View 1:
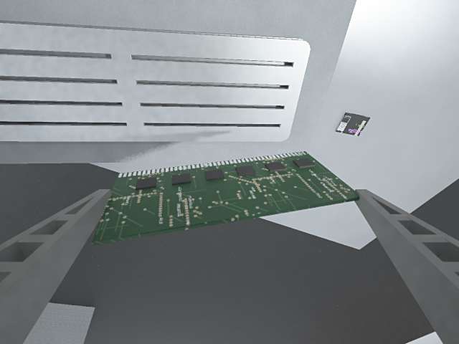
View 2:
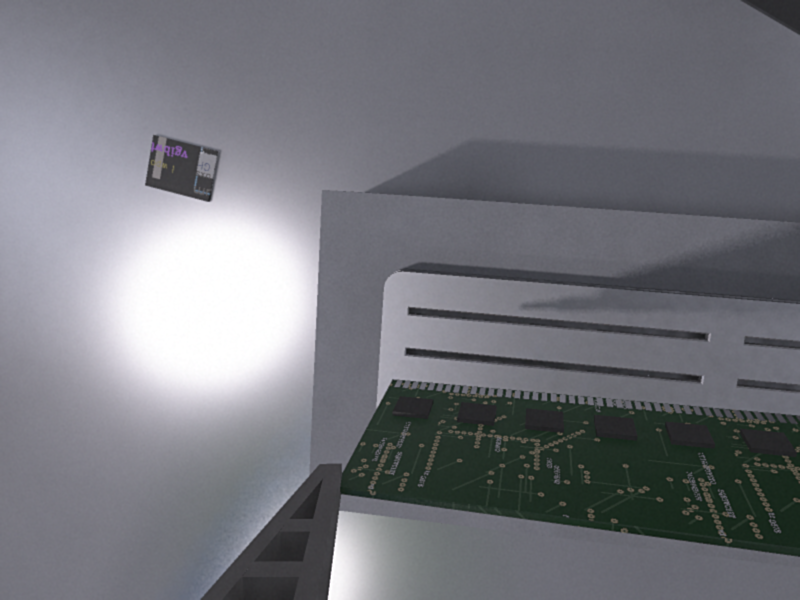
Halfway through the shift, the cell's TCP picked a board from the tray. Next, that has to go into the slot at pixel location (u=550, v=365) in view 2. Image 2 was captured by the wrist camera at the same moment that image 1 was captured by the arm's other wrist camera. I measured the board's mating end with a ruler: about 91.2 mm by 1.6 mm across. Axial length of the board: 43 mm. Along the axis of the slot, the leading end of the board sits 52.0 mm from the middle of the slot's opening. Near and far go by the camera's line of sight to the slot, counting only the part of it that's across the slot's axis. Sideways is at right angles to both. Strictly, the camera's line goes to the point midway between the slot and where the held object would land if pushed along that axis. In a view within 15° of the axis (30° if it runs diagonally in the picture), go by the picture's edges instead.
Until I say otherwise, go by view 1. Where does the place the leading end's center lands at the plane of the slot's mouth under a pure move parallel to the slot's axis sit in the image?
[213, 116]
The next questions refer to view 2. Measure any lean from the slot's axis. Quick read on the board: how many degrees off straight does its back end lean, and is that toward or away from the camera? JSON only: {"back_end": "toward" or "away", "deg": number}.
{"back_end": "away", "deg": 5}
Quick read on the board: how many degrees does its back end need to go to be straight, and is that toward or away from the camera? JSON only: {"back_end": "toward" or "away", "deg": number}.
{"back_end": "toward", "deg": 5}
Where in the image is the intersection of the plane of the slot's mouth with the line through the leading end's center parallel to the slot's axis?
[555, 344]
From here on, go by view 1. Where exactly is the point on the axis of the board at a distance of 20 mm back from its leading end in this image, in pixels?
[227, 183]
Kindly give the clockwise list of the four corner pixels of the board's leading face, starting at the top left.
[123, 172], [301, 151], [300, 154], [124, 175]
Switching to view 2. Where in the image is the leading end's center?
[587, 399]
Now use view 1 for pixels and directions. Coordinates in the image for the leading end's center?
[218, 162]
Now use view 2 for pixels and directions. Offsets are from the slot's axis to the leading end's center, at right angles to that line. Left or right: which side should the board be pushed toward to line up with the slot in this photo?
left
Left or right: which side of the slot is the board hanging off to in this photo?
right
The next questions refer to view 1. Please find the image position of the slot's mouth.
[214, 106]
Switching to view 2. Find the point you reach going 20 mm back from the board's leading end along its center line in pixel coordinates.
[594, 448]
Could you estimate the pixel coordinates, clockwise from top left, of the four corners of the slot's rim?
[411, 349], [696, 376], [695, 382], [411, 355]
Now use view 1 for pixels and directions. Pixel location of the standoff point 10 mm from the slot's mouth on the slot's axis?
[215, 112]
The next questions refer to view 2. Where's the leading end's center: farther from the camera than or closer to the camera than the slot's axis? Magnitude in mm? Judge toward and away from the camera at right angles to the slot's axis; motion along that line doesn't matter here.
5 mm closer
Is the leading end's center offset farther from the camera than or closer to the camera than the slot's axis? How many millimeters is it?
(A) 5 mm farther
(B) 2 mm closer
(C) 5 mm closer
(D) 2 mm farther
C
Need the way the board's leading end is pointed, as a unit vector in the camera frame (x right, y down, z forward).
[0.23, -0.32, 0.92]
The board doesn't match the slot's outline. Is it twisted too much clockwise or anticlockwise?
anticlockwise
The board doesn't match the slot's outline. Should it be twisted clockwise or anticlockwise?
clockwise
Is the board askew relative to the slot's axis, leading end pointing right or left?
right
